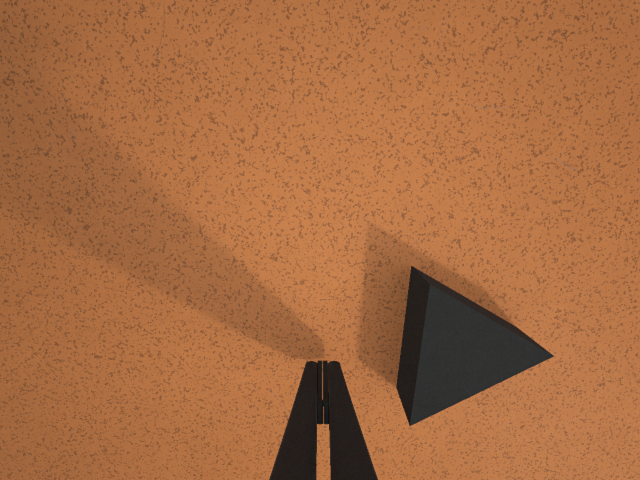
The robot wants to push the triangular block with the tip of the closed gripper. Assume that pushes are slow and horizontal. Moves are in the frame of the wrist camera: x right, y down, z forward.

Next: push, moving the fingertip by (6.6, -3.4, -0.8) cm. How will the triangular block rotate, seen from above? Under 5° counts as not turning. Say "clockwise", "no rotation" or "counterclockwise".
clockwise

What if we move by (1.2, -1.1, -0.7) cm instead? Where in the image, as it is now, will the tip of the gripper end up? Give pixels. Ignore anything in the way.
(347, 351)

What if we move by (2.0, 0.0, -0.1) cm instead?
(362, 369)
